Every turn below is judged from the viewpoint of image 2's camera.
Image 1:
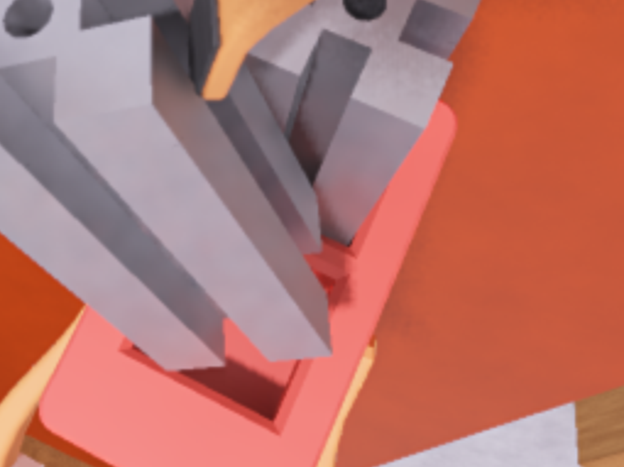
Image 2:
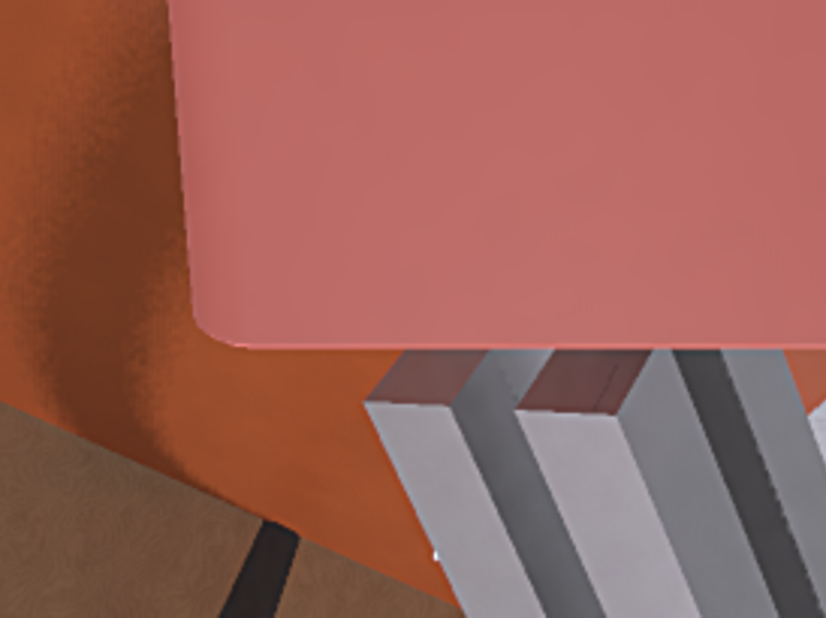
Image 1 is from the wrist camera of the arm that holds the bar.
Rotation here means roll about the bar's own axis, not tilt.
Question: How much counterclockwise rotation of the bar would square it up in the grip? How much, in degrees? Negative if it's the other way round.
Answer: -3.0
